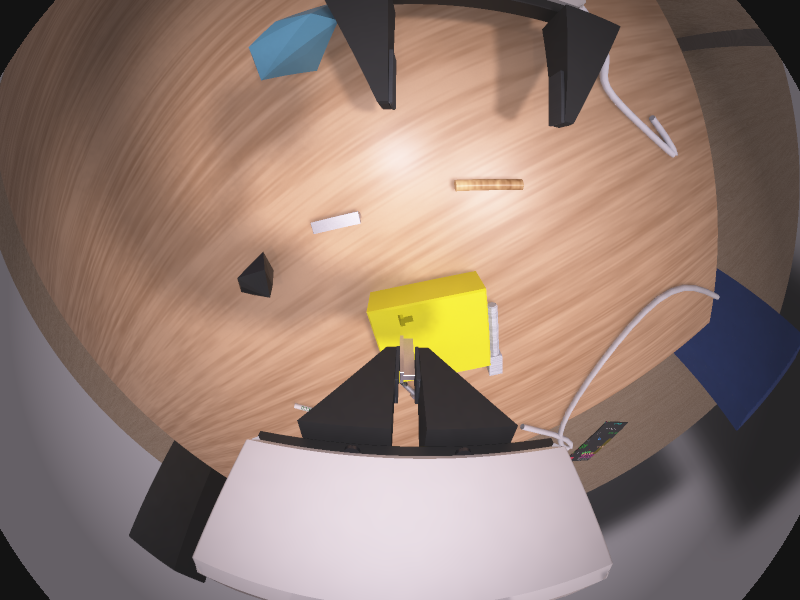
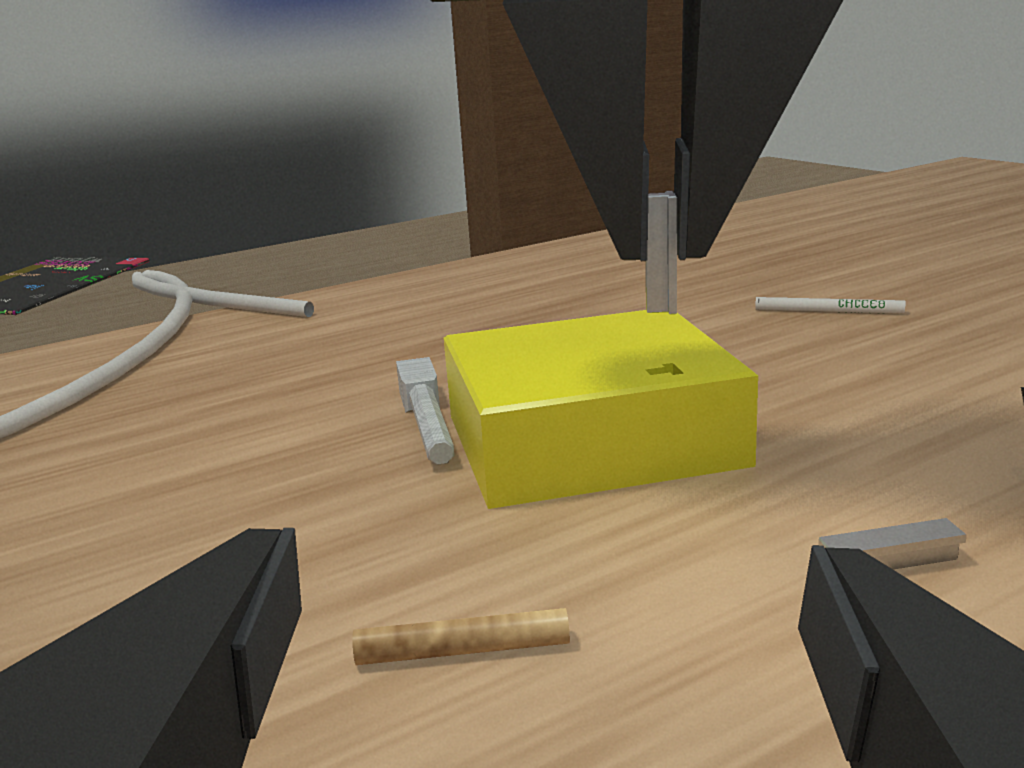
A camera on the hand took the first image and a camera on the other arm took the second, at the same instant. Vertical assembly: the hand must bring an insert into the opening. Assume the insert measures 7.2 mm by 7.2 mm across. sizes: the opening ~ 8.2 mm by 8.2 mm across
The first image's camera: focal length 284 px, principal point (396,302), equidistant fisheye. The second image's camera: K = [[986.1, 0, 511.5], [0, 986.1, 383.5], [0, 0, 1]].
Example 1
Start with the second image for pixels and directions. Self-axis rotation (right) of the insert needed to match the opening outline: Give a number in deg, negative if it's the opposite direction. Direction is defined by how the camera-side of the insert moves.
+14
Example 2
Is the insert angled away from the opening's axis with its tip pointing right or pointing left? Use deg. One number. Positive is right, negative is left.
0
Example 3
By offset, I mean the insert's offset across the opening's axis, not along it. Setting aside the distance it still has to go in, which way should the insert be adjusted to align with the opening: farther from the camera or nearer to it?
Nearer
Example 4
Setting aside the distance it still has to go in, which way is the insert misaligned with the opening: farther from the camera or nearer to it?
Farther
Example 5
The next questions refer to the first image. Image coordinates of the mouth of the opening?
(405,319)
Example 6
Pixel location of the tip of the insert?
(406,340)
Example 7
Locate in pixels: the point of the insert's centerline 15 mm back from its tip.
(406,358)
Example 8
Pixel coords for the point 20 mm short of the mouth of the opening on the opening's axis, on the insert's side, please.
(406,340)
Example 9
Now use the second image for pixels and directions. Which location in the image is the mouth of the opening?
(663,370)
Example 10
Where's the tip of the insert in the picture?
(660,311)
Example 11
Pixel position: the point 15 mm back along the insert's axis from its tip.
(660,252)
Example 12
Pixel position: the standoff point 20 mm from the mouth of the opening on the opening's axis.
(662,294)
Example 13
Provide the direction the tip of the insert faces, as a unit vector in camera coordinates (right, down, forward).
[0.06, 0.93, 0.36]
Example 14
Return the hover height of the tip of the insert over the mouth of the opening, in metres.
0.0143
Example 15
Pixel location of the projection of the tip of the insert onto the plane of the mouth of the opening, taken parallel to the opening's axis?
(661,364)
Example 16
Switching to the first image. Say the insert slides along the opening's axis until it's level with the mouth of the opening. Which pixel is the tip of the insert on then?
(405,325)
